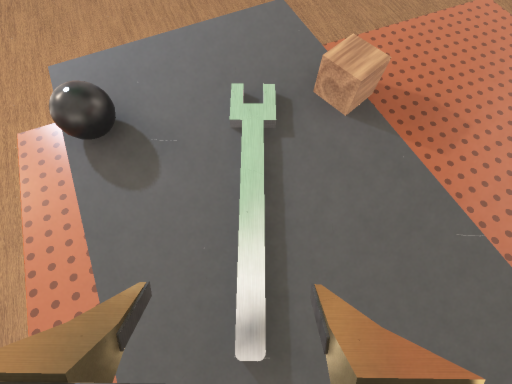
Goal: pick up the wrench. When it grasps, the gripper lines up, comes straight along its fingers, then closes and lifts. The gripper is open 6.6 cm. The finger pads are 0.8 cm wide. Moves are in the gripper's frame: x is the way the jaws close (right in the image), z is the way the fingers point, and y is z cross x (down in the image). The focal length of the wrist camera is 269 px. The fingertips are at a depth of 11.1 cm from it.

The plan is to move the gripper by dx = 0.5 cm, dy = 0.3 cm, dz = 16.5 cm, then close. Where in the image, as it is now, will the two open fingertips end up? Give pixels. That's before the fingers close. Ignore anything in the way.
(218, 177) and (284, 178)

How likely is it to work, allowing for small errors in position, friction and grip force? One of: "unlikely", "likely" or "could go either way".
likely
